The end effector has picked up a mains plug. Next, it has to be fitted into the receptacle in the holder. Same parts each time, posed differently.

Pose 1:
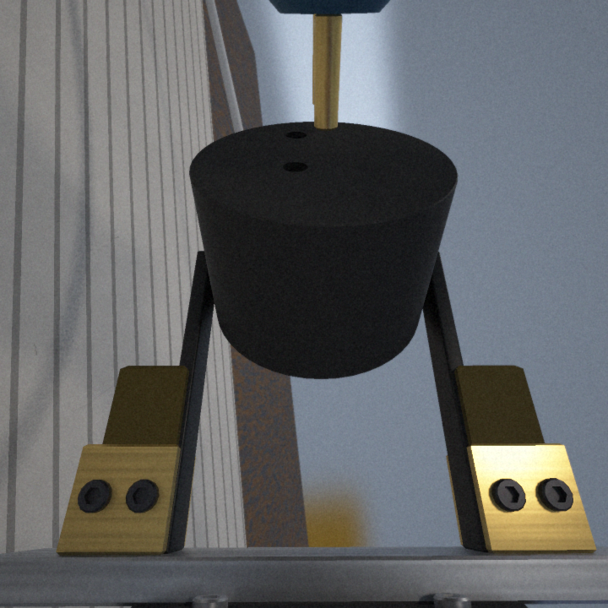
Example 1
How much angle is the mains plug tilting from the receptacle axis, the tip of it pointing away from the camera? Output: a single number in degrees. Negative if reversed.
-2

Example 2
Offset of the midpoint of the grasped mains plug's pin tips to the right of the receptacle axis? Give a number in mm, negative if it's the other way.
5.7

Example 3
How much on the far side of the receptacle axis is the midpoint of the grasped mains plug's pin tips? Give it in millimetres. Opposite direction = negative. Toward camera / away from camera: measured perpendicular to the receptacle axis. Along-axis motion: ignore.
2.2

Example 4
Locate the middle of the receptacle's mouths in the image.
[295, 149]

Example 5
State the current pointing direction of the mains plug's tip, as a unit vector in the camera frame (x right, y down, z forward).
[0.01, 0.78, 0.62]

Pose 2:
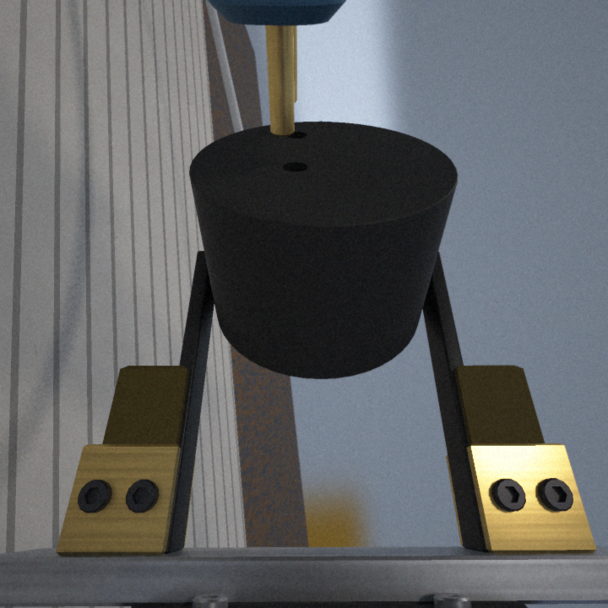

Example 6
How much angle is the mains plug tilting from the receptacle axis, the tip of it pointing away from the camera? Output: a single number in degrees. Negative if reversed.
2

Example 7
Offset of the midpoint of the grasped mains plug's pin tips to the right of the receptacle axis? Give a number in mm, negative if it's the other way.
-2.1

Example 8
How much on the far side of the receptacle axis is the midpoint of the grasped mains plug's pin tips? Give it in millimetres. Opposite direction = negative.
0.6

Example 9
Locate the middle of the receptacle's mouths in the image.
[295, 149]

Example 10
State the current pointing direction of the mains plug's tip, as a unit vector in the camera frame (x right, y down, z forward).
[-0.01, 0.73, 0.68]

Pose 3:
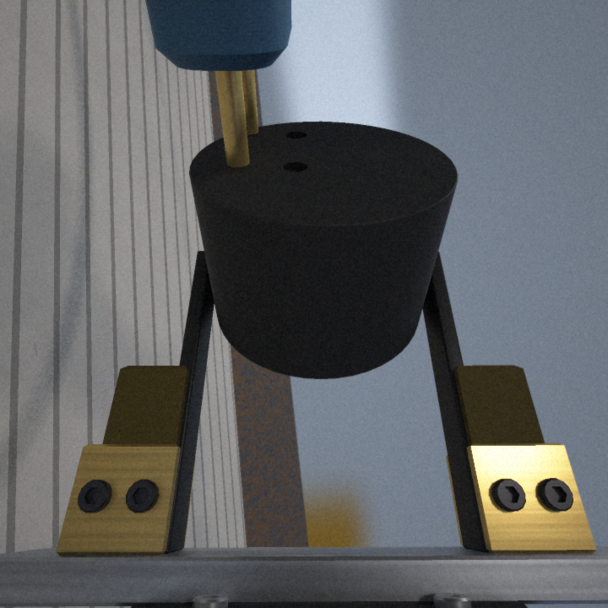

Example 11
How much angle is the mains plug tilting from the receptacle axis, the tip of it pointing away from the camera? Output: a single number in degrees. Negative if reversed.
0

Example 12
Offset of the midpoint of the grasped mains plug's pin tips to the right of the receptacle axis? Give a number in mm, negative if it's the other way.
-10.9

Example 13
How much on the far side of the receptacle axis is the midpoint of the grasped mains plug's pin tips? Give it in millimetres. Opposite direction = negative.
1.1

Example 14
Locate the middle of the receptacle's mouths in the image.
[295, 149]

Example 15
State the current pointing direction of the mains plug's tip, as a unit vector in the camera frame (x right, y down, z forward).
[0.00, 0.76, 0.66]

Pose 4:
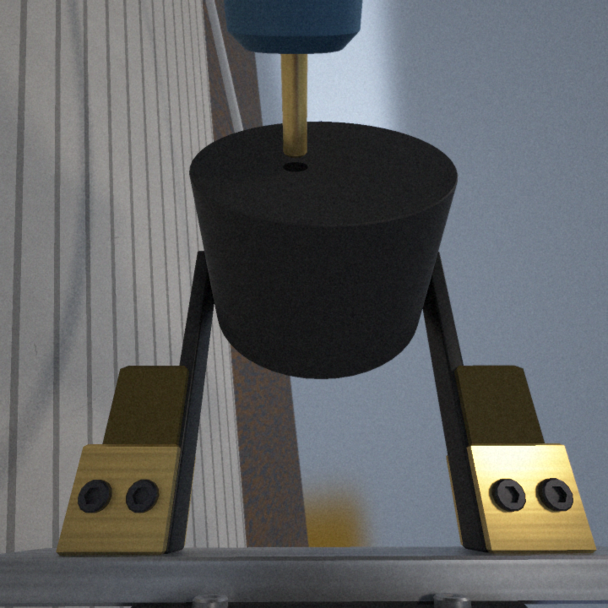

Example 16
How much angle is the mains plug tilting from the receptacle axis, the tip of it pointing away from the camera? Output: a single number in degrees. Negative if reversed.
0

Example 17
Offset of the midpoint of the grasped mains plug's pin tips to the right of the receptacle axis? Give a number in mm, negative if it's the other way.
0.0

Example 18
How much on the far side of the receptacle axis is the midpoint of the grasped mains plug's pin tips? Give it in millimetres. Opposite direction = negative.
0.0

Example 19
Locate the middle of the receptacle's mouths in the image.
[295, 149]

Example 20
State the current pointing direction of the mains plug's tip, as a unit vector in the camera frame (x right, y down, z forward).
[0.00, 0.76, 0.66]

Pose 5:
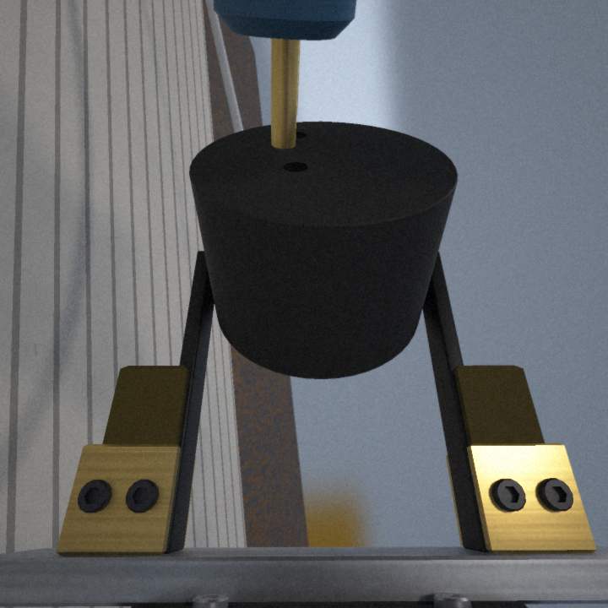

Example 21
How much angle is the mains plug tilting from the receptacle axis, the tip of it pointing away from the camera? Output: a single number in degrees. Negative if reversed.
0

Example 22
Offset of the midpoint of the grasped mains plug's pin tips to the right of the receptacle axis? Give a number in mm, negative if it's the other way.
-2.0

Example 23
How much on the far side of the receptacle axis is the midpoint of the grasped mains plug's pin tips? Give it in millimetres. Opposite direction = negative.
-1.9

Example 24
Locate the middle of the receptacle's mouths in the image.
[295, 149]

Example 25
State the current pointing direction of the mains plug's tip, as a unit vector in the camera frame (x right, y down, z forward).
[-0.05, 0.75, 0.66]

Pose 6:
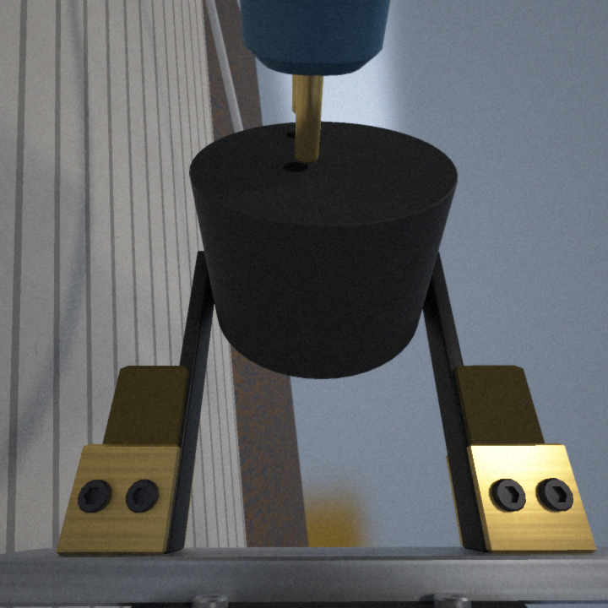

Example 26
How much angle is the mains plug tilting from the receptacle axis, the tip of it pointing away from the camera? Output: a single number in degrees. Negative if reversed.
9

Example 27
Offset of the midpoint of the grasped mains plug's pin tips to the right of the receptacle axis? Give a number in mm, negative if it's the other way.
1.7

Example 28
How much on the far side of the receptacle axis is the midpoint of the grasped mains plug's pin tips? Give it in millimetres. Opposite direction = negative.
-1.1

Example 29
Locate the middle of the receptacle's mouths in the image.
[295, 149]

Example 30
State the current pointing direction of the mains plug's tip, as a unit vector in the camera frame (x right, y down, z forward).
[-0.03, 0.64, 0.77]

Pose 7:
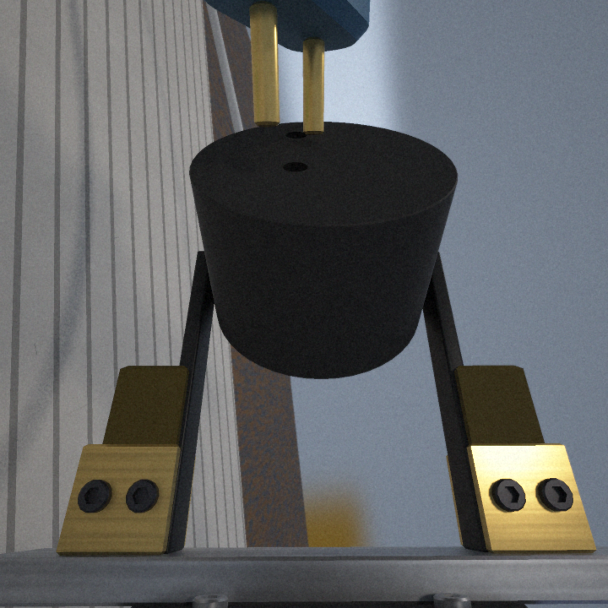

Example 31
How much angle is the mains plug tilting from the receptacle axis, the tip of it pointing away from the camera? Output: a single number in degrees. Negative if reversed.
-22

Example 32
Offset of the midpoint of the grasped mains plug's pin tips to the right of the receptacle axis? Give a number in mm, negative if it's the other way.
-0.6

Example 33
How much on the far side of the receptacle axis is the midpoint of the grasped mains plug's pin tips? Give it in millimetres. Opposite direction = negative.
-4.9

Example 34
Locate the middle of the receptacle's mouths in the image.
[295, 149]

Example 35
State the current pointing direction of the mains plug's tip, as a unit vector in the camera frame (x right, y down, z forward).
[0.01, 0.94, 0.33]

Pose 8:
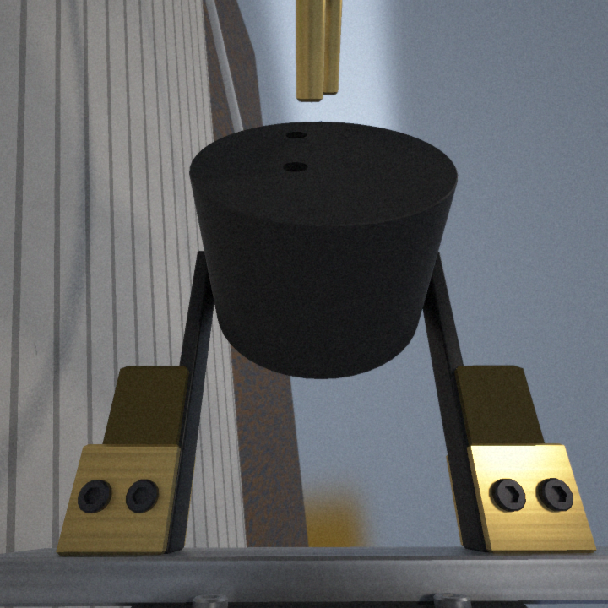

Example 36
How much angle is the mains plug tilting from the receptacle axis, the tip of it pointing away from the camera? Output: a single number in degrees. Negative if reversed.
-9

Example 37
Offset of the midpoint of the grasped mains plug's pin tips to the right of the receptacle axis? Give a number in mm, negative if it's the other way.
4.5

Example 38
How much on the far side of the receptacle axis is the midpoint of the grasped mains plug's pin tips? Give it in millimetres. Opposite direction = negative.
-6.0

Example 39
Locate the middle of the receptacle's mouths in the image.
[295, 149]

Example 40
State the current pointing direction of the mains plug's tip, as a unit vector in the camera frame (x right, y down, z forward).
[-0.01, 0.85, 0.52]
